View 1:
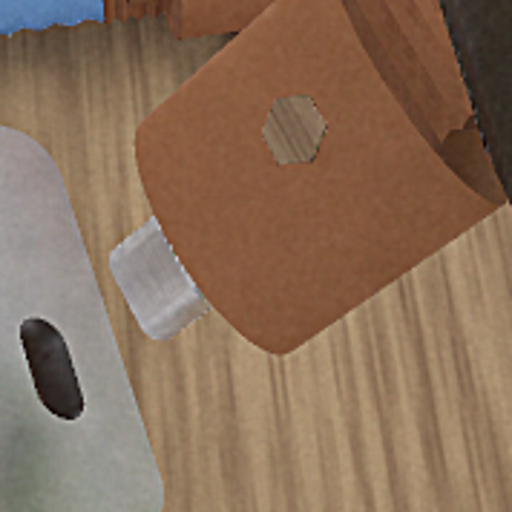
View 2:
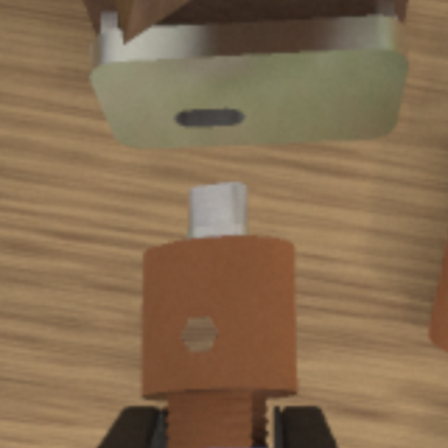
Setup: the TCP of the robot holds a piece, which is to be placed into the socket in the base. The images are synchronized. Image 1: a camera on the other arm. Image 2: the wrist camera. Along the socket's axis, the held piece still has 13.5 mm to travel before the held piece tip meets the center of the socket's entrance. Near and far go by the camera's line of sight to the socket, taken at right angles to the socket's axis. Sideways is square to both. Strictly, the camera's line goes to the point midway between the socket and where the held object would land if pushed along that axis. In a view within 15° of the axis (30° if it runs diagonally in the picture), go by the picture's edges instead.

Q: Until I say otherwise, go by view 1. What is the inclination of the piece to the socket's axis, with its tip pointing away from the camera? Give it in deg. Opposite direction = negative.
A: -3.4
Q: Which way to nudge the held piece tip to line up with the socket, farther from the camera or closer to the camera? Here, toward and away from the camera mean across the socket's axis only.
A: Closer
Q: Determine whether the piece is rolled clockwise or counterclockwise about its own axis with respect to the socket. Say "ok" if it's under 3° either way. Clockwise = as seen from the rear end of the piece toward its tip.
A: Counterclockwise
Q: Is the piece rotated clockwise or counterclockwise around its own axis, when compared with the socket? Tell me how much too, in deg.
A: 14.4° counterclockwise
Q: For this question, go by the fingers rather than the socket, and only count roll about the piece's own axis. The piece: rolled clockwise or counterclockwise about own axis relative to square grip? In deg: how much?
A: 17.1° counterclockwise
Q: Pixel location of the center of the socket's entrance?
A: (51, 367)
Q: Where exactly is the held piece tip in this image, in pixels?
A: (138, 296)
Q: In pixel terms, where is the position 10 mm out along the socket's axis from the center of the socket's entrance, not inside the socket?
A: (104, 321)
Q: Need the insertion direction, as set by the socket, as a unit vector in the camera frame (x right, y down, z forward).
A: [-0.60, 0.49, 0.63]
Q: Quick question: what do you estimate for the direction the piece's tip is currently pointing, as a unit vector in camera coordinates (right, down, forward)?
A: [-0.66, 0.48, 0.58]
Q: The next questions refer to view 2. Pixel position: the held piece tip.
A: (217, 188)
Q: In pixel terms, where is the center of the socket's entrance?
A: (209, 118)
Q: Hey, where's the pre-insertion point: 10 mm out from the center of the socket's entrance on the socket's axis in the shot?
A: (209, 166)
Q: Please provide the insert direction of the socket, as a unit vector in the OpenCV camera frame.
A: [0.01, -0.96, 0.27]
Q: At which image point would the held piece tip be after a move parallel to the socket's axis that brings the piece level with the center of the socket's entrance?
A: (217, 124)
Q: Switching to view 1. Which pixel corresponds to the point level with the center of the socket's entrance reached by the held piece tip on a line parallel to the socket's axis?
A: (66, 359)
